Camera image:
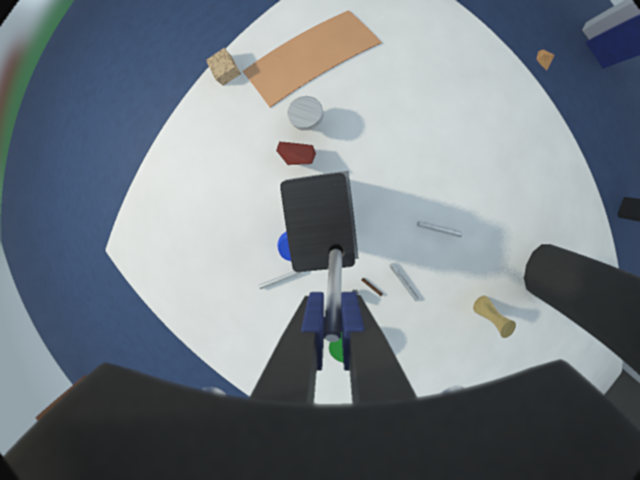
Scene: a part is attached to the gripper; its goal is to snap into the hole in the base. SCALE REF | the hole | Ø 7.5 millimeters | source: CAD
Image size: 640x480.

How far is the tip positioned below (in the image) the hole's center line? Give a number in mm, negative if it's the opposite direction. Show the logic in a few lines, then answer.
Tip at [335, 253], hole at [336, 251]
Gap along the axis ≈ 4.5 mm
Pushed straight in, it lands at [336, 251]
Its miss has a component of 0.2 px down in the image
Scale that way ≈ 1.78 px/mm
Offset = 0.2 / 1.78 = 0.1 mm
=> 0.1
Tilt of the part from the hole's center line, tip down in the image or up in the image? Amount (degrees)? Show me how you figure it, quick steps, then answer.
Tip at [335, 253]
50 mm back along its center line: [332, 330]
If it were straight, that would be at [331, 291]
The difference has a component of 43.7 px down in the image
At about 2.49 px/mm, that's 43.7 / 2.49 = 17.6 mm
Its back end leans asin(17.6 / 50) = 21° that way, so its tip points up in the image
=> 21° up
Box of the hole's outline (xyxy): [329, 244, 343, 258]
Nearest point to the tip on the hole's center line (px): [336, 253]
